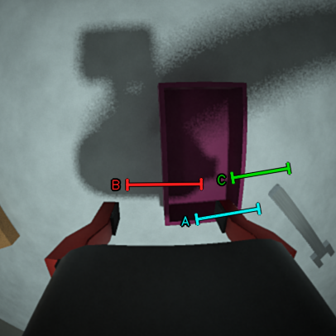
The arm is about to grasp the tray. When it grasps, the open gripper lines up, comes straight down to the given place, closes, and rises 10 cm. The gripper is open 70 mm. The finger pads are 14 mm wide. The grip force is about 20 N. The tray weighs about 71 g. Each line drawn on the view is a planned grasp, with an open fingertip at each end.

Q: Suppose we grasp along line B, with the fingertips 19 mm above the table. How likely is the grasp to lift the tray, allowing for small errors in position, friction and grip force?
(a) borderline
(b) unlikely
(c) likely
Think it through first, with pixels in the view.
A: Open fingertips: (127, 184) and (201, 184)
Way in: clear.
The fingers overlap it by 18 mm from their tips.
Width at the pads: 4 mm
Once gripped, the pads press on it head-on.
Weight: about 71 g
Center of mass: (200, 151), 44 mm horizontally from the middle of where it's gripped
The pads can hold that.
Answer: c
